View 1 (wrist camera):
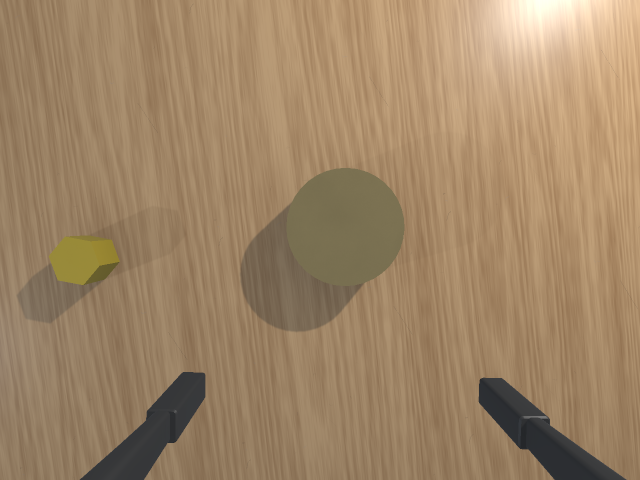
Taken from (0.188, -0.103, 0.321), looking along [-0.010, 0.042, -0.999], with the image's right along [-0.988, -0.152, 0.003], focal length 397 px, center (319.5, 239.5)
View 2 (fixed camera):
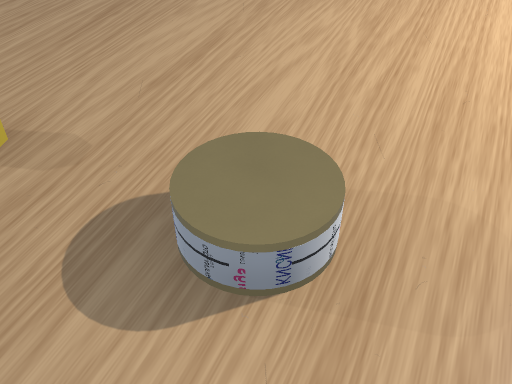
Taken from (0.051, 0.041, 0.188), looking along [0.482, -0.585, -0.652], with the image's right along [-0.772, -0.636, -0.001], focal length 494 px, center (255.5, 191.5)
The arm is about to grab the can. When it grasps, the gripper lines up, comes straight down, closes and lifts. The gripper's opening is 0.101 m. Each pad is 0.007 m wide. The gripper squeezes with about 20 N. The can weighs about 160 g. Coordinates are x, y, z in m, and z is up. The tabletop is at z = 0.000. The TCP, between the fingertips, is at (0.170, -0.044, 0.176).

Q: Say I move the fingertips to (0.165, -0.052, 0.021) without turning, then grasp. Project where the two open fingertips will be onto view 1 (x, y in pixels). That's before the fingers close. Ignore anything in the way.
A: (273, 292) and (406, 294)

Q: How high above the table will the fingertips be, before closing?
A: 0.021 m

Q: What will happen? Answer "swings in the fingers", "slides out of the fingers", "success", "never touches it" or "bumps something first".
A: never touches it

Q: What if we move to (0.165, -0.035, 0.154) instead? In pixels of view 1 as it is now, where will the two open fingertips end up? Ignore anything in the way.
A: (229, 386) and (466, 390)

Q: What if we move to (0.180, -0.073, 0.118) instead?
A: (227, 281) and (424, 285)

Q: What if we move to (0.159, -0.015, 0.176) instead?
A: (225, 464) and (495, 469)

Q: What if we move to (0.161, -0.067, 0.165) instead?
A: (245, 319) and (500, 324)

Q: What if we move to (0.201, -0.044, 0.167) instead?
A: (136, 364) and (393, 369)

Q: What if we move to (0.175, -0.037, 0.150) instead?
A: (210, 373) and (442, 377)

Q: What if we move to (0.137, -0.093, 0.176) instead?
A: (316, 267) and (591, 272)

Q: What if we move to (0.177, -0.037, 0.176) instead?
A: (186, 400) and (459, 405)
